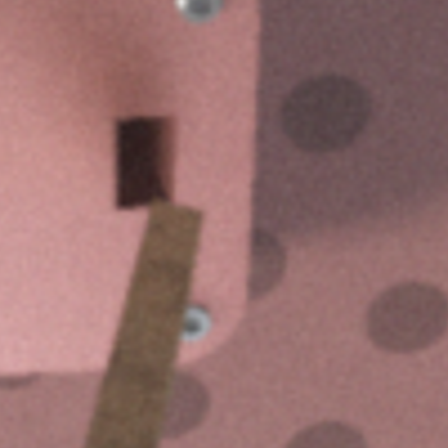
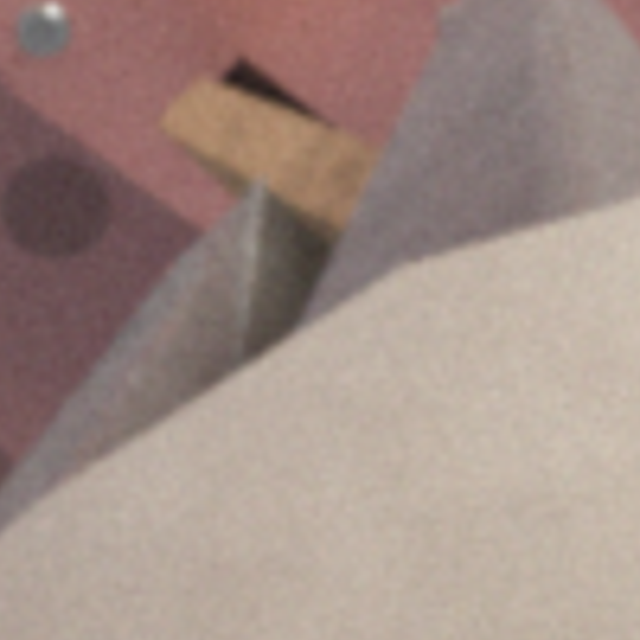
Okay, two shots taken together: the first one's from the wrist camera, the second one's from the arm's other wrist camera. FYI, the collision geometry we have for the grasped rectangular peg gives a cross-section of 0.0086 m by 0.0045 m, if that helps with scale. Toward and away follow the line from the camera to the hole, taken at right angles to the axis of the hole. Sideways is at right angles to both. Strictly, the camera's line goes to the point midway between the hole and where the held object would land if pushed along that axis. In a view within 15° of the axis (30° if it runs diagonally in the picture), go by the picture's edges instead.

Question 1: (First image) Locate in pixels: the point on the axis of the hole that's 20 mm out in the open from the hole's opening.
[202, 278]

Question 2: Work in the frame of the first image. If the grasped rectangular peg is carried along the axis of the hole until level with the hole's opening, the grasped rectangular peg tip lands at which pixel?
[149, 197]

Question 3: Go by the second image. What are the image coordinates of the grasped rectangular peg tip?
[221, 141]

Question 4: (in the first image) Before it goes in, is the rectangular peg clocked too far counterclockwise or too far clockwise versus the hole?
clockwise

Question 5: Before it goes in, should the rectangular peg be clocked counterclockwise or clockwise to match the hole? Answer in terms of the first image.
counterclockwise

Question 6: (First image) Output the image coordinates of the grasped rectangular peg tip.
[172, 245]

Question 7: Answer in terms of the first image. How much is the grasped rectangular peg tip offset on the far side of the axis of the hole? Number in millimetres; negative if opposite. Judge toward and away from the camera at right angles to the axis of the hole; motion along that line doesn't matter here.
3.6

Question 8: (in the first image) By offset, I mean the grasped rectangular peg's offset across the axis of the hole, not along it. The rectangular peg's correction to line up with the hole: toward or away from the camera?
Toward

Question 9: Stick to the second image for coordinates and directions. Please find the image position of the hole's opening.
[267, 121]

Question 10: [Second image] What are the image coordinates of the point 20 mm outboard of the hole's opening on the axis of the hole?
[265, 233]

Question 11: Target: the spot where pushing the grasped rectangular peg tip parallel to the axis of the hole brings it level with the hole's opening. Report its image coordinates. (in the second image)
[224, 96]

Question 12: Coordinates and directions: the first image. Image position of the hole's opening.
[144, 163]

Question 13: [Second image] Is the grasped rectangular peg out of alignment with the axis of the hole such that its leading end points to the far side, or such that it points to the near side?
Far side

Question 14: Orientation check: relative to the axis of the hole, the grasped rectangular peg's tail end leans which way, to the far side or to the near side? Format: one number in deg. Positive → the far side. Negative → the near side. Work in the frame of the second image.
-17
